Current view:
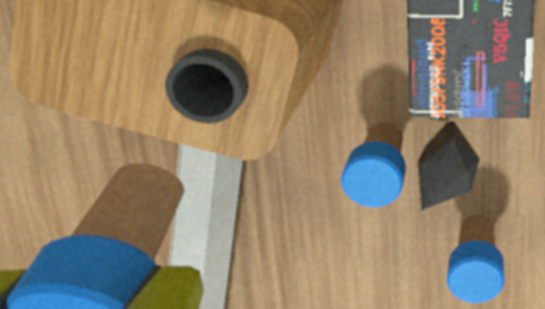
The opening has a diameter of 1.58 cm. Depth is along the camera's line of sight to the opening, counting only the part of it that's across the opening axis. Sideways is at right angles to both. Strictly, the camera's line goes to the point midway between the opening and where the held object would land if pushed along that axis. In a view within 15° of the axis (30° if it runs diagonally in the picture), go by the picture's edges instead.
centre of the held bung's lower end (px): (150, 184)
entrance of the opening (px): (203, 90)
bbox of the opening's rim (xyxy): [172, 63, 234, 117]
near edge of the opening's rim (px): (221, 70)
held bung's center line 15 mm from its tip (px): (109, 254)
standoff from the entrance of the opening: 32.5 mm
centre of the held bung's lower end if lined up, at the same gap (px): (128, 169)
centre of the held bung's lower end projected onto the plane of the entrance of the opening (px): (220, 102)
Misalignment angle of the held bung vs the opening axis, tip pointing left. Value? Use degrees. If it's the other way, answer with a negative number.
11
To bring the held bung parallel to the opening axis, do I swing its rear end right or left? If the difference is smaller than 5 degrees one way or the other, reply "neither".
left
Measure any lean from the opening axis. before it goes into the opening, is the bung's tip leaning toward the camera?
yes
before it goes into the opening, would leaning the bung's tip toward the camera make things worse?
yes
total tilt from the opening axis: 17 degrees
